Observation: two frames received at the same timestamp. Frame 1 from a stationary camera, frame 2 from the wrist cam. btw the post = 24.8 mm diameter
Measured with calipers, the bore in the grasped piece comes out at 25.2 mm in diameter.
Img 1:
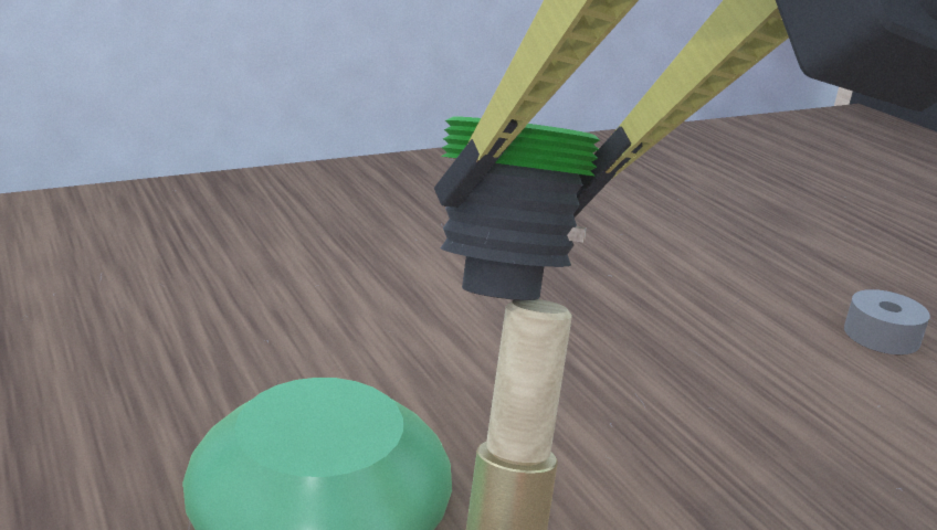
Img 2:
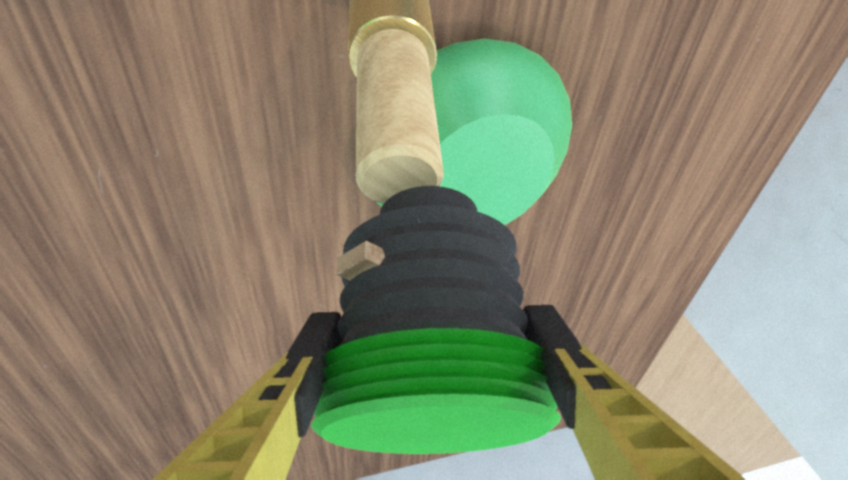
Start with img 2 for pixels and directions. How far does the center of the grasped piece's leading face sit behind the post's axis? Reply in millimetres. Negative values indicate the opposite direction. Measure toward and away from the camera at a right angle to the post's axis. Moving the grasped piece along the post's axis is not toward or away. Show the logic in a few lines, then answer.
Img 2: leading end at (428, 215), post at (400, 182)
Img 1: leading end at (500, 293), post at (539, 305)
Let g be the gap along the axis, d the offset away from img 2's camera, and s the offset to the right in img 2
s ≈ 7.4 mm
In img 2 it looks 10.5 mm out along the axis: 0.73 g + 0.68 d - 0.02 s = 10.5
In img 1 it looks 2.5 mm out along the axis: 0.97 g + 0.16 d - 0.15 s = 2.5
Solving: g = 1.4 mm, d = 14.2 mm
So: 14.2

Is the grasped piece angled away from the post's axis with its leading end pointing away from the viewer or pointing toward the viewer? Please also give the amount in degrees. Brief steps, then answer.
Leading end at (428, 215)
50 mm back along its center line: (434, 380)
If it were straight, that would be at (444, 374)
The difference has a component of 5.3 px away from the viewer
At about 1.49 px/mm, that's 5.3 / 1.49 = 3.6 mm
Its tail end leans asin(3.6 / 50) = 4° that way, so its leading end points toward the viewer
So: 4° toward

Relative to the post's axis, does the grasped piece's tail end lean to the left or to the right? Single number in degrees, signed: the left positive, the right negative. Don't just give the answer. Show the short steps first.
Leading end at (428, 215)
50 mm back along its center line: (434, 380)
If it were straight, that would be at (444, 374)
The difference has a component of 10.6 px to the left
At about 4.06 px/mm, that's 10.6 / 4.06 = 2.6 mm
Its tail end leans asin(2.6 / 50) = 3° that way, so its leading end points to the right
So: 3
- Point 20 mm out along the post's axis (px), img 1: (547, 253)
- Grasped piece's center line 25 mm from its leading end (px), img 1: (509, 227)
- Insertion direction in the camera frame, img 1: [-0.13, 0.97, 0.19]
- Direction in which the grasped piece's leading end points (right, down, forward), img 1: [-0.13, 0.99, 0.11]
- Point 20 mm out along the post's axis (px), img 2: (403, 239)
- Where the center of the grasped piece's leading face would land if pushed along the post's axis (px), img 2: (428, 212)
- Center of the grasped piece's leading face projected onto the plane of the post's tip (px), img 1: (500, 296)
